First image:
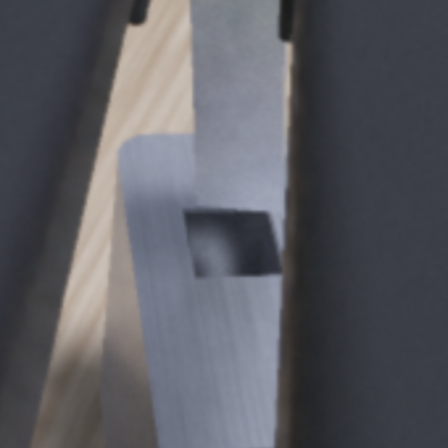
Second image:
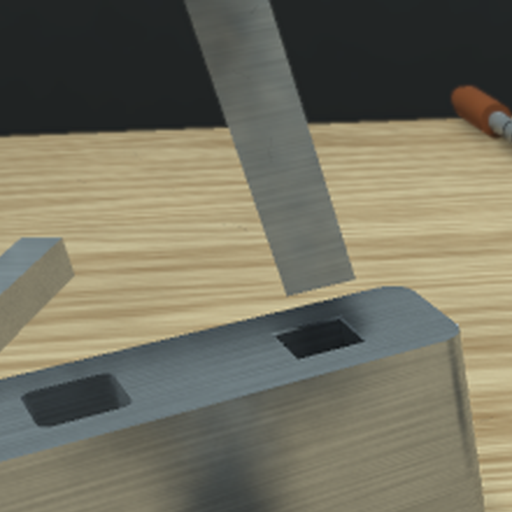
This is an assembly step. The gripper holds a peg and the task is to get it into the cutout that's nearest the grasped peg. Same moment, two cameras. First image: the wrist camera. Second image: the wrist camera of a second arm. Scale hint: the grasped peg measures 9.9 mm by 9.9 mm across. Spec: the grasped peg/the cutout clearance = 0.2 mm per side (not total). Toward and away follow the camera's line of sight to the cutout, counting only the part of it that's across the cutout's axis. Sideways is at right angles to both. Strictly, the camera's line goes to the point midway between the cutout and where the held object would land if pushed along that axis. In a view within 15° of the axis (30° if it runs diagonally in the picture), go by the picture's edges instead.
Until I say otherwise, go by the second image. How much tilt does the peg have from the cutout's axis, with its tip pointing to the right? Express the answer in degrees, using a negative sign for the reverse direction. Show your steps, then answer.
Tip at [317, 278]
30 mm back along its center line: [246, 62]
If it were straight, that would be at [272, 63]
The difference has a component of 25.6 px to the left
At about 7.87 px/mm, that's 25.6 / 7.87 = 3.3 mm
Its tail end leans asin(3.3 / 30) = 6° that way, so its tip points to the right
Answer: 6
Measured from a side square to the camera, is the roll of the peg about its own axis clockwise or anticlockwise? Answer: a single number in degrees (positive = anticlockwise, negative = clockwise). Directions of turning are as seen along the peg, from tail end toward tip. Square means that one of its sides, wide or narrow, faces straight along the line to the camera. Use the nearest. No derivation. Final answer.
1
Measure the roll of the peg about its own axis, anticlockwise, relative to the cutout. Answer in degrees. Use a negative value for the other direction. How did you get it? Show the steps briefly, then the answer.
Across its tip, its midline runs from [283, 286] to [351, 270]
Matched to the cutout, that would run from [285, 288] to [349, 268]
So it's rolled about 14° clockwise
Answer: -14
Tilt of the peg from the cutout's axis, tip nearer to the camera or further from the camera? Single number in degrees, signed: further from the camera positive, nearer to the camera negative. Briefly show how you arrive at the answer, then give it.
If it were straight, the peg would be seen about 69° from end-on
It's seen about 74° from end-on
Its tail end leans 74 - 69 = 5° further from the camera, so its tip points nearer to the camera
Answer: -5
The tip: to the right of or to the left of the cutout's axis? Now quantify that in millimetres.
1.5 mm right
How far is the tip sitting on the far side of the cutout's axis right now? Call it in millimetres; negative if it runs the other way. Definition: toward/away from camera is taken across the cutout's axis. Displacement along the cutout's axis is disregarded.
0.1
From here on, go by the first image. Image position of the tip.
[241, 175]
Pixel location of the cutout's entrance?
[233, 241]
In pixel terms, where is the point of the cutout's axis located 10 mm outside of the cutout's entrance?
[241, 179]
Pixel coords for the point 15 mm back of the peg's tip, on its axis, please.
[240, 85]
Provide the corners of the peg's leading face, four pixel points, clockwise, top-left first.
[203, 141], [285, 147], [281, 212], [195, 205]
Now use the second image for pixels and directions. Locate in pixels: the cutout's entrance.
[319, 337]
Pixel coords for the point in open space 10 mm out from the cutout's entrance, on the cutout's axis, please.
[305, 273]
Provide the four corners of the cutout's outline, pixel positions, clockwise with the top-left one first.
[273, 333], [339, 317], [365, 340], [298, 358]
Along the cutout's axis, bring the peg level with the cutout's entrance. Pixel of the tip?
[329, 335]
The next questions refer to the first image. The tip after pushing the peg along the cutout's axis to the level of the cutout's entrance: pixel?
[234, 232]
